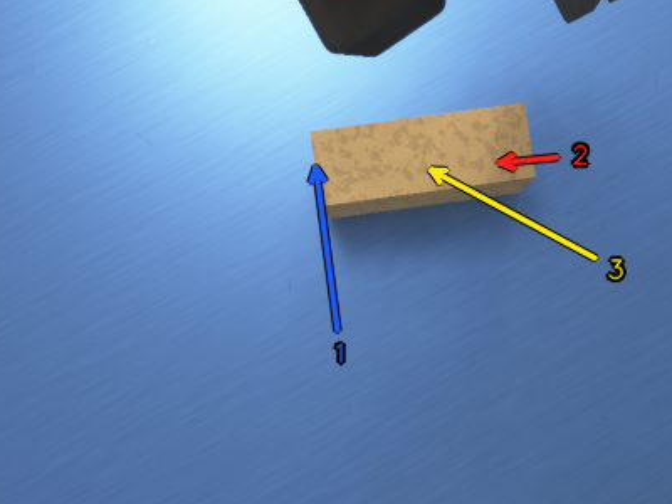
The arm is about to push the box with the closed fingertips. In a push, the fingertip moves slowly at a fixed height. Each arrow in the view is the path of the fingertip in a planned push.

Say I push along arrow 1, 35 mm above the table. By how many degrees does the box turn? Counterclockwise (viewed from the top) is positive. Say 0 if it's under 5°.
-27
